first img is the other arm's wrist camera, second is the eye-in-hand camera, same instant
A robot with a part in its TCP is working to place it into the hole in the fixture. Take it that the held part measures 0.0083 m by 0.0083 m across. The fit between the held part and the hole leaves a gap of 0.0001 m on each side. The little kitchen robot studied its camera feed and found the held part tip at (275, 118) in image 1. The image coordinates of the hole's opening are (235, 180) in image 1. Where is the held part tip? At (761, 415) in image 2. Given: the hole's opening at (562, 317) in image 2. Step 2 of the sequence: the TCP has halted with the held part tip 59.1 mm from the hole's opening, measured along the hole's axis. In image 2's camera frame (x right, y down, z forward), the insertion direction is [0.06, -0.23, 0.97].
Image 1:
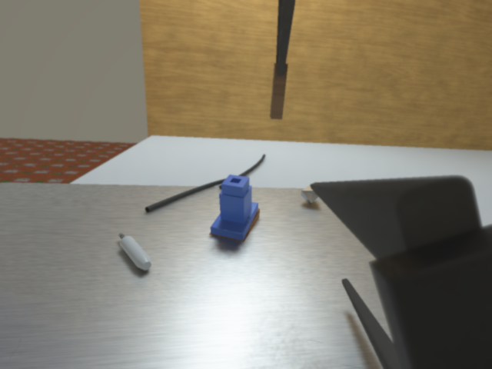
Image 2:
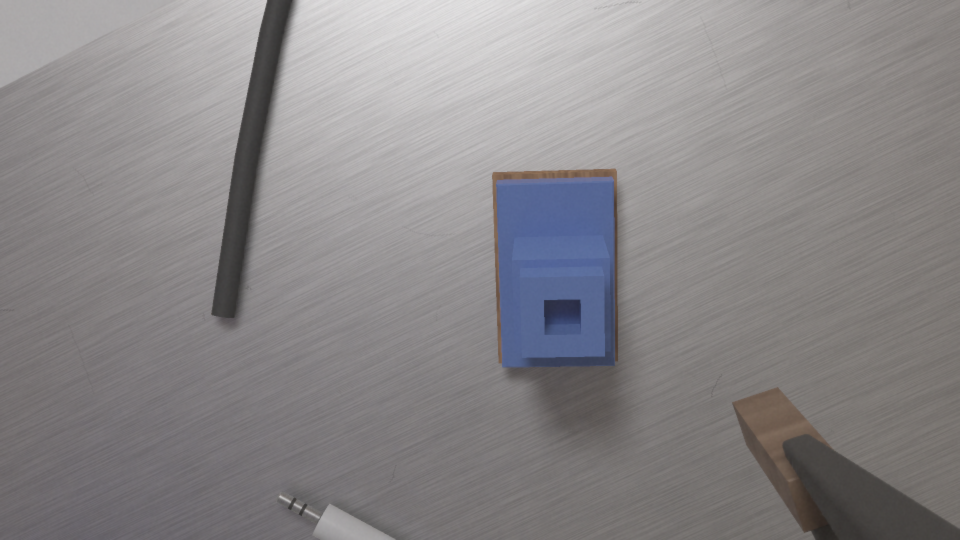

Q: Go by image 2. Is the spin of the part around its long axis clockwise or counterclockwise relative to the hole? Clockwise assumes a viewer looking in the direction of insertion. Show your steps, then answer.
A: Across its tip, its midline runs from (738, 423) to (784, 408)
Matched to the hole, that would run from (737, 416) to (785, 415)
So it's rolled about 18° counterclockwise
So: Counterclockwise
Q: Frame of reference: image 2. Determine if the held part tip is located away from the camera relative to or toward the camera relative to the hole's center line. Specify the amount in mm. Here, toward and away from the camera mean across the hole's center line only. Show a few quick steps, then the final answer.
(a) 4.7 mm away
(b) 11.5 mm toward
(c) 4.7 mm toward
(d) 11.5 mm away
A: Image 2: tip at (761, 415), hole at (562, 317)
Image 1: tip at (275, 118), hole at (235, 180)
Let g be the gap along the axis, d the offset away from image 2's camera, and s the offset to the right in image 2
s ≈ 31.5 mm
In image 2 it looks 20.0 mm out along the axis: 0.28 g + 0.93 d - 0.23 s = 20.0
In image 1 it looks 45.7 mm out along the axis: 0.88 g - 0.47 d - 0.03 s = 45.7
Solving: g = 59.1 mm, d = 11.5 mm
So: d
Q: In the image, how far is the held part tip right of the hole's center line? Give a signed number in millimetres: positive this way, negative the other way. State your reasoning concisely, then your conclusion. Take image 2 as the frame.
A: Tip at (761, 415), hole at (562, 317)
Gap along the axis ≈ 59.1 mm
Pushed straight in, it lands at (706, 321)
Its miss has a component of 135.7 px right
Scale that way ≈ 4.31 px/mm
Offset = 135.7 / 4.31 = 31.5 mm
So: +31.5
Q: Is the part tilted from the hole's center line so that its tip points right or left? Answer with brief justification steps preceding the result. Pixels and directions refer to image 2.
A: Tip at (761, 415)
10 mm back along its center line: (776, 434)
If it were straight, that would be at (774, 438)
The difference has a component of 2.6 px right
At about 6.14 px/mm, that's 2.6 / 6.14 = 0.4 mm
Its back end leans asin(0.4 / 10) = 2° that way, so its tip points left
So: Left
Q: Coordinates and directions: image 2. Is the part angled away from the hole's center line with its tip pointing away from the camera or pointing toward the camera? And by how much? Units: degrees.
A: Away, 3 degrees
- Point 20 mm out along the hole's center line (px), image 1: (235, 160)
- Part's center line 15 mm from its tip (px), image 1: (277, 96)
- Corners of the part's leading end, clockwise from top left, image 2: (731, 401), (777, 386), (791, 429), (745, 444)
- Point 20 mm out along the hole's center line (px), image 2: (564, 343)
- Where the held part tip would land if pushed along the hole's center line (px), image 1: (271, 187)
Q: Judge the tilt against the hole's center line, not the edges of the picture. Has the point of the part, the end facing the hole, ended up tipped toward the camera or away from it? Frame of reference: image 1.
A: Toward the camera
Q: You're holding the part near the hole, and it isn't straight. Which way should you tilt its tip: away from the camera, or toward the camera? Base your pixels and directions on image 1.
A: away
